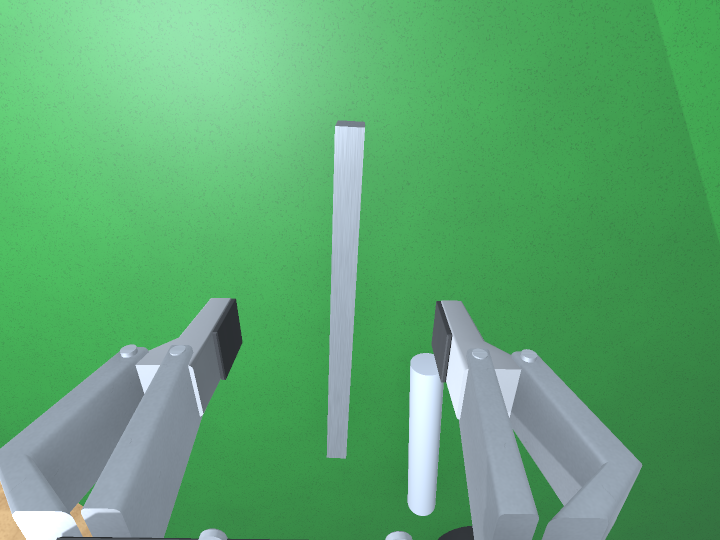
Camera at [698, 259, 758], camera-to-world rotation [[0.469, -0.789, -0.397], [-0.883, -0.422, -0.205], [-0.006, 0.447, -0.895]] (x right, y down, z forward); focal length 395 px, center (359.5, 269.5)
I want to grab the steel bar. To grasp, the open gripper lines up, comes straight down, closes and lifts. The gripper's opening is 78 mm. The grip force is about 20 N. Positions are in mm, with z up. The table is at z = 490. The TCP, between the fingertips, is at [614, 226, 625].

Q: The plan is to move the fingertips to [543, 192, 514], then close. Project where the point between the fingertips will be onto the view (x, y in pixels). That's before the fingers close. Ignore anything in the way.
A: [343, 325]

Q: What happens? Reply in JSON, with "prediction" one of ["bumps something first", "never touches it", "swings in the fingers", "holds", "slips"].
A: {"prediction": "holds"}

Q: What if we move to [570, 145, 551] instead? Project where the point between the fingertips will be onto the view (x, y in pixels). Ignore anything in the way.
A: [423, 356]

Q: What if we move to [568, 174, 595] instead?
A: [387, 391]

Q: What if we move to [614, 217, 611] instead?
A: [355, 312]

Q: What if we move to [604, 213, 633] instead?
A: [351, 365]
